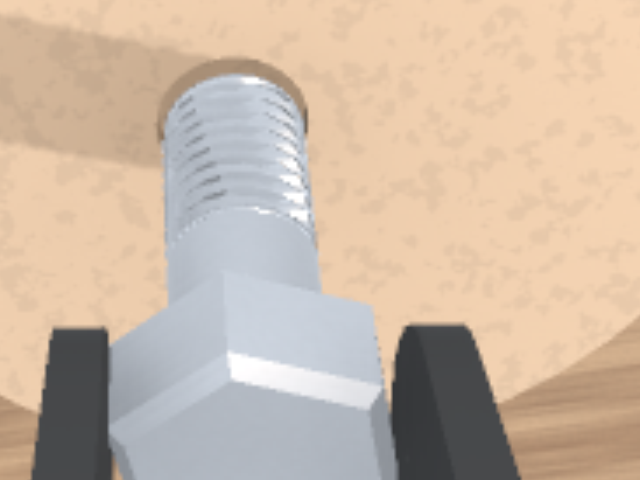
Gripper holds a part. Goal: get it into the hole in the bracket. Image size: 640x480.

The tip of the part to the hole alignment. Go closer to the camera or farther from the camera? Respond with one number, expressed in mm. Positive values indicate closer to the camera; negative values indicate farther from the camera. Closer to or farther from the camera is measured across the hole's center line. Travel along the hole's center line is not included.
0.1

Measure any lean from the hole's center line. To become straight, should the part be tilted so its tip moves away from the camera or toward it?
It should be tilted so its tip moves away from the camera.

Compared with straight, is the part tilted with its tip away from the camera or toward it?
It's tilted with its tip toward the camera.

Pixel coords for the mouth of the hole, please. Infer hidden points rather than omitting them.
(232, 124)

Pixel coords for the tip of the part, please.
(232, 128)

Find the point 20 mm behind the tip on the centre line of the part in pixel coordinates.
(244, 291)

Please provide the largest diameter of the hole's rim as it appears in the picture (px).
152

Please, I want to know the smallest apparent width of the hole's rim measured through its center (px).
128

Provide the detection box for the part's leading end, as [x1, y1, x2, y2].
[164, 72, 301, 181]

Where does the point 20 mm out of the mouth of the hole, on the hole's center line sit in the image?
(241, 270)

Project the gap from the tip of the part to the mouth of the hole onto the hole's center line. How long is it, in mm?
0.5 mm

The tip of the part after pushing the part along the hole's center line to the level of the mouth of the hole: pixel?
(232, 124)

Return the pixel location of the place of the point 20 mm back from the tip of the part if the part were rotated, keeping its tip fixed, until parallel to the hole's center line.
(242, 275)
